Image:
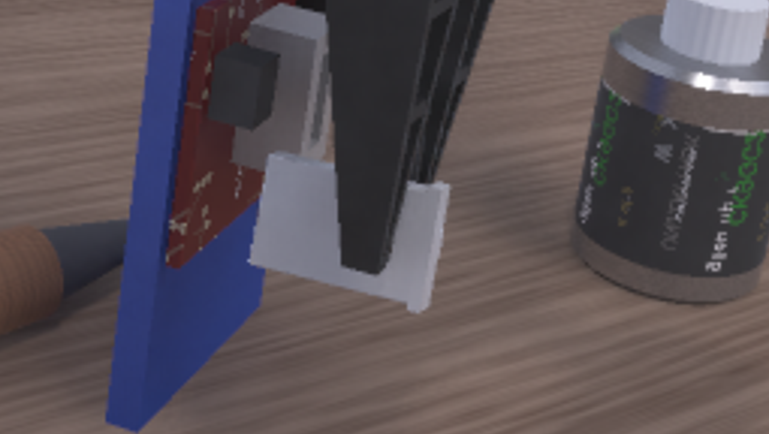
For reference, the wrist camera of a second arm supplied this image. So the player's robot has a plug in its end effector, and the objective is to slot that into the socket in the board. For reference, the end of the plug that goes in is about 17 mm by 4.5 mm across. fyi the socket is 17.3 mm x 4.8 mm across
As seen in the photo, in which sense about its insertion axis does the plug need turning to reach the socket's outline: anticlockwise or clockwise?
anticlockwise
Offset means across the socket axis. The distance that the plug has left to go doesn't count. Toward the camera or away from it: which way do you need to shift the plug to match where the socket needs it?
Away
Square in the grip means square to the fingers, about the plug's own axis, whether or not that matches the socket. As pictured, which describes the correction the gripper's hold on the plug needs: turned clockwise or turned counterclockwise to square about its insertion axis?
It needs to be turned counterclockwise.
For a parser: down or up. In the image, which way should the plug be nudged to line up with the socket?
up
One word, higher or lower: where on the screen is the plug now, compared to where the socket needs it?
lower
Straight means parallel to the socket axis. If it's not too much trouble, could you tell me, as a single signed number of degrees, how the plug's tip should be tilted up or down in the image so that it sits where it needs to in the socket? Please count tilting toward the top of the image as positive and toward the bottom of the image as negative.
+3°
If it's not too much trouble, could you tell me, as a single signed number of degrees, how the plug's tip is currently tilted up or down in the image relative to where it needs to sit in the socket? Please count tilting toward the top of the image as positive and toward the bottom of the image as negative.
-3°
